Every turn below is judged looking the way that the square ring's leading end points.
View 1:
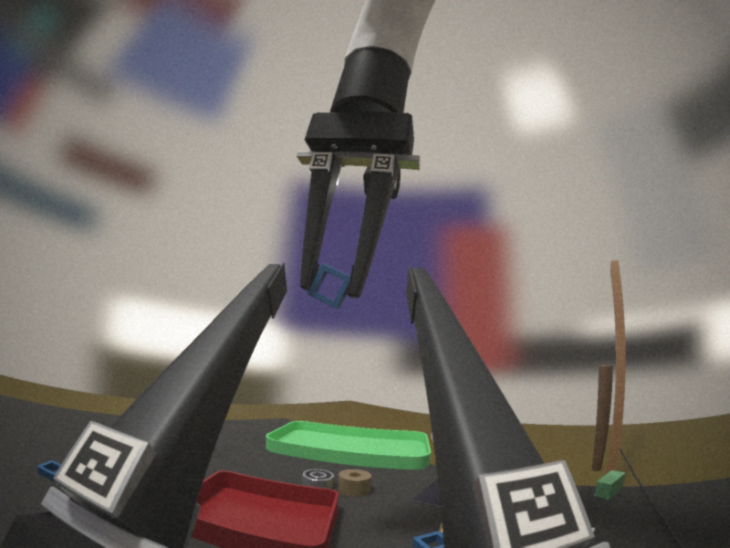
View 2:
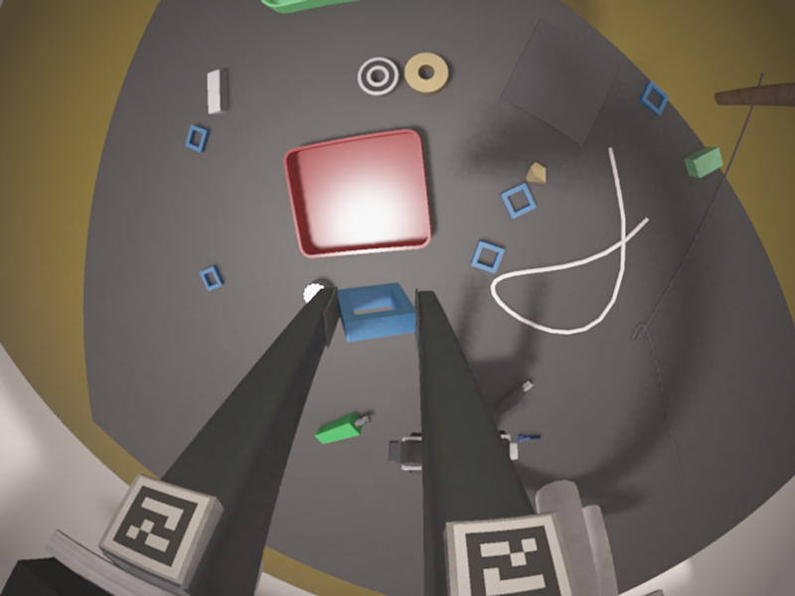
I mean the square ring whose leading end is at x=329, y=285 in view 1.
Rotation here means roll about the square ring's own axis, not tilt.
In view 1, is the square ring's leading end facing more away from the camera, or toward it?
toward

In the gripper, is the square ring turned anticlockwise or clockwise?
anticlockwise

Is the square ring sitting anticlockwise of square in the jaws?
yes

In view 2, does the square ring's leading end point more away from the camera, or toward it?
away
